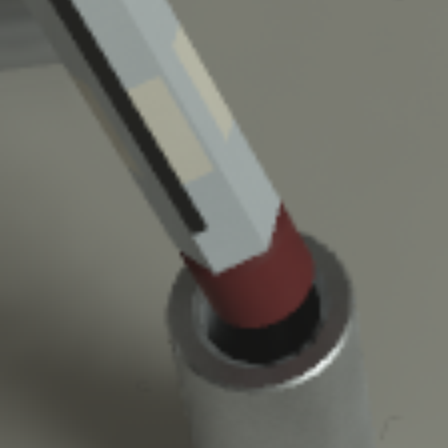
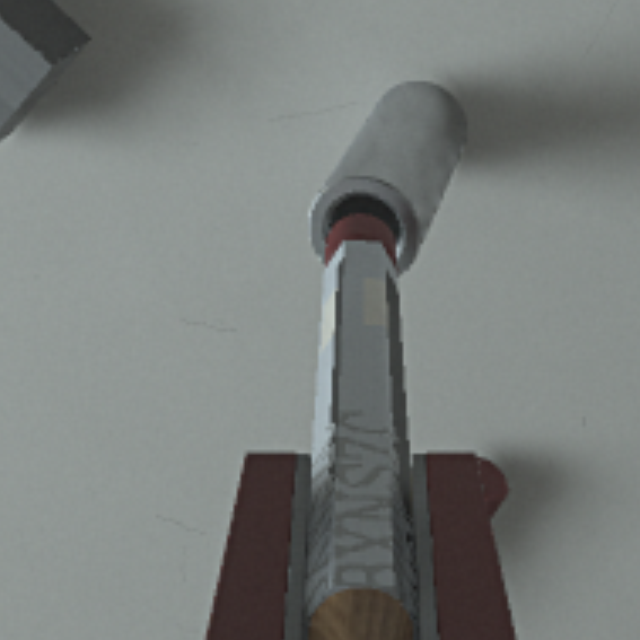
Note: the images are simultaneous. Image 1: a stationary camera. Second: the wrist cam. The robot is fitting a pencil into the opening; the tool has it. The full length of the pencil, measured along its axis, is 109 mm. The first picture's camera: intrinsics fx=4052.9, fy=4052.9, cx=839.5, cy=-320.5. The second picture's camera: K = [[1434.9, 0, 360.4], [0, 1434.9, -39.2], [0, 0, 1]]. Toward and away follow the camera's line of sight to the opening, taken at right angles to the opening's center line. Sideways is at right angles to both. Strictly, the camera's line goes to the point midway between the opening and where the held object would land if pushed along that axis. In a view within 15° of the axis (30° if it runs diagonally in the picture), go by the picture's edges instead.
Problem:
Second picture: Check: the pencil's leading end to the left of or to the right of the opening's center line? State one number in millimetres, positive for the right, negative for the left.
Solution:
+0.6
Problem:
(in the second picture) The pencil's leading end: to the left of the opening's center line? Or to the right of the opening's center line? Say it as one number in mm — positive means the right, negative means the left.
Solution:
+0.6
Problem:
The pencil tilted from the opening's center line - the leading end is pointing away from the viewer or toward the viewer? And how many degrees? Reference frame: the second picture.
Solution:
Away, 10°
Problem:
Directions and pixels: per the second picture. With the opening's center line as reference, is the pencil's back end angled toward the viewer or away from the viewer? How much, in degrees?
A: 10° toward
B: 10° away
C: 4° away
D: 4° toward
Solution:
A
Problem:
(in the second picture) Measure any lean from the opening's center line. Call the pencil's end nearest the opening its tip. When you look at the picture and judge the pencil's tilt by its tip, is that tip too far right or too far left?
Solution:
The tip is too far left.
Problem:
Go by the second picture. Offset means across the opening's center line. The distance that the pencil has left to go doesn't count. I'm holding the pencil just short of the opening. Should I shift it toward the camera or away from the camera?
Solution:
I should shift it toward the camera.
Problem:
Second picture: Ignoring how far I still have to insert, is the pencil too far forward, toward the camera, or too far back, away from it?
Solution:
It's too far back.
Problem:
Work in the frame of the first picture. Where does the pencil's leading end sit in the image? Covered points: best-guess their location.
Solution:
(264, 284)
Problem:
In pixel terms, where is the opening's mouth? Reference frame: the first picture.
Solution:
(260, 306)
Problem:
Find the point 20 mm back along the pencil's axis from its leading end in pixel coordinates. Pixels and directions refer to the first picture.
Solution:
(197, 172)
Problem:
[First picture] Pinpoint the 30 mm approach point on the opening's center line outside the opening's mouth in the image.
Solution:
(232, 150)
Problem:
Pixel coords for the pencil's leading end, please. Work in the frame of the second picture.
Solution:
(360, 245)
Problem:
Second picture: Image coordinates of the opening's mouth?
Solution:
(363, 231)
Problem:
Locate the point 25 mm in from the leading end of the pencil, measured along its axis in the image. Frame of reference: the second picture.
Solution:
(360, 309)
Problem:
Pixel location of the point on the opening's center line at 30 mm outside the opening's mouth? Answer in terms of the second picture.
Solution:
(314, 323)
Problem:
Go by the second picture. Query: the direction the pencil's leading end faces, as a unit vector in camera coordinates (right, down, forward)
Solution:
[0.00, -0.15, 0.99]
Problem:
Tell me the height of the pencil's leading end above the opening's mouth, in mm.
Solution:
2.6 mm
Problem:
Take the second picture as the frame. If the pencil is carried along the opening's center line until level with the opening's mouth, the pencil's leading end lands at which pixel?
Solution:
(364, 238)
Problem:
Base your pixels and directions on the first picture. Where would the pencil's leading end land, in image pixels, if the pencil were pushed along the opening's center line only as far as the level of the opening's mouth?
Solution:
(266, 297)
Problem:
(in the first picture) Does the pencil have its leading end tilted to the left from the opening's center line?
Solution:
No
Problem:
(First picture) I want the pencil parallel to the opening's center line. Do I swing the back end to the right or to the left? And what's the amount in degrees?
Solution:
Right, 12°
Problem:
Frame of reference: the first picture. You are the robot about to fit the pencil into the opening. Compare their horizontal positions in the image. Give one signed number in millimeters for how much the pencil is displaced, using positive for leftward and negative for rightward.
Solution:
-0.7 mm
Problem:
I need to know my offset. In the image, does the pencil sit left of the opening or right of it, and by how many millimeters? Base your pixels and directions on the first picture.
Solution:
Right of it, 0.7 mm
